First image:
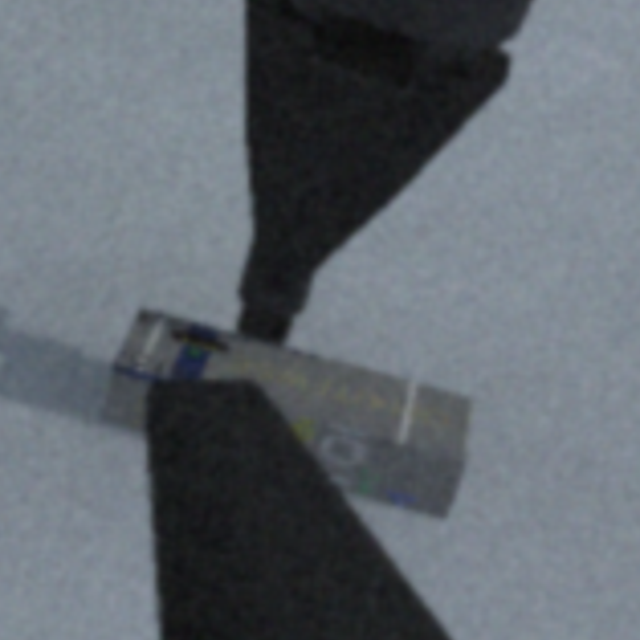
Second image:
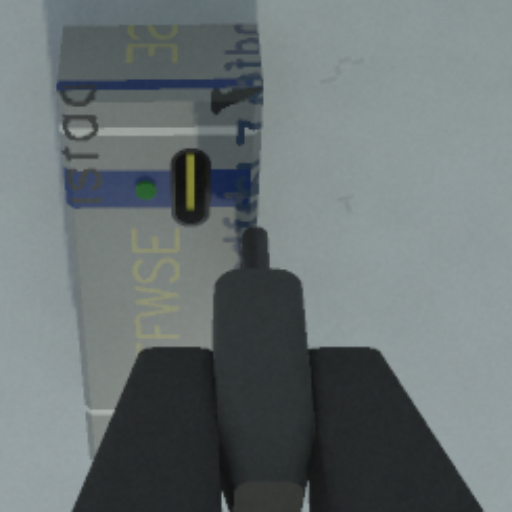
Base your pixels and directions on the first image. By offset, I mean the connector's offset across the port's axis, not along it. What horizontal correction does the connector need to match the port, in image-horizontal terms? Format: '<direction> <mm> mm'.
left 8.9 mm
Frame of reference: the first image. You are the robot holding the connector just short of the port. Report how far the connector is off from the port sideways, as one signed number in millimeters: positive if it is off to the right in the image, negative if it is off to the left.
+8.9 mm
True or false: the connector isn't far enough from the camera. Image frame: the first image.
False
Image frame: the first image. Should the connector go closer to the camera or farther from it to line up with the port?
Closer
